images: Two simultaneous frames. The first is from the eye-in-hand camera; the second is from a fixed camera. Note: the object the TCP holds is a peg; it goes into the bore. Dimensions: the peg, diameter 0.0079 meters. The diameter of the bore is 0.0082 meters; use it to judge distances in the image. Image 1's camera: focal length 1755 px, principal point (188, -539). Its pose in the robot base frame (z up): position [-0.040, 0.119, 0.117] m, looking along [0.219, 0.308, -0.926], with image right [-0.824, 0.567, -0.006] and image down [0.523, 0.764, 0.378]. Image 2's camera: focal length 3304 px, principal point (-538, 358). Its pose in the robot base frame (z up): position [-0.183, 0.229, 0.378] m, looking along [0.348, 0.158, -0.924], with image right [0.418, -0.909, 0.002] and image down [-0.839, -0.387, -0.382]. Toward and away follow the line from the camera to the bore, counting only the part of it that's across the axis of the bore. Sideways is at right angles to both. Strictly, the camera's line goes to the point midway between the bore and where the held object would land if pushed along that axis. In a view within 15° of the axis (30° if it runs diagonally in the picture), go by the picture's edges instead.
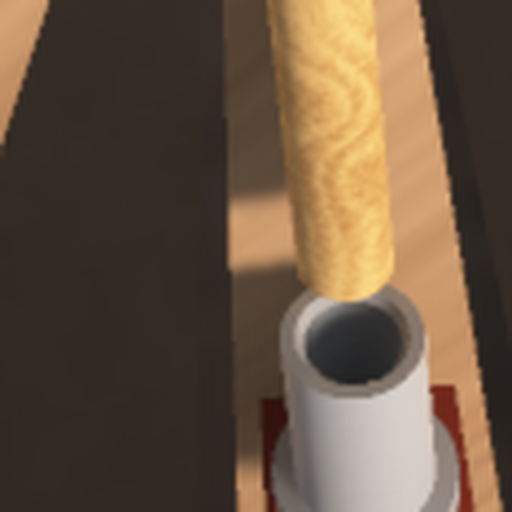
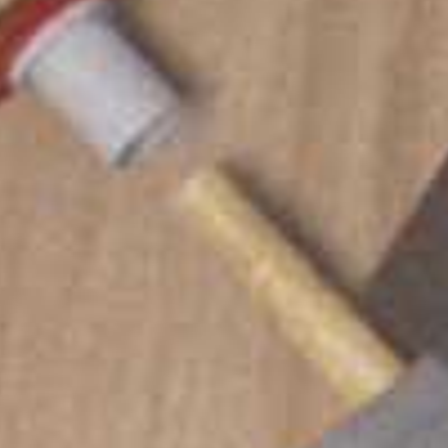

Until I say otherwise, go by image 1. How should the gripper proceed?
It's lined up and straight, so push it straight in.
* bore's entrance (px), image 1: (352, 335)
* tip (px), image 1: (344, 261)
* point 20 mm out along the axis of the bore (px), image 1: (334, 149)
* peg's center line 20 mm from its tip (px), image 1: (326, 67)
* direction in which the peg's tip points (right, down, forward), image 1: [0.11, 0.92, 0.38]
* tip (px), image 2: (193, 185)
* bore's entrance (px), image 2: (149, 137)
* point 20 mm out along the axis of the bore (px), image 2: (257, 254)
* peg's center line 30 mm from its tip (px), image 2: (359, 365)
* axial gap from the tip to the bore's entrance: 0.0082 m
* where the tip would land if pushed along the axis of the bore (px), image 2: (149, 137)
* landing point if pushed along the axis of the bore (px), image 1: (352, 335)
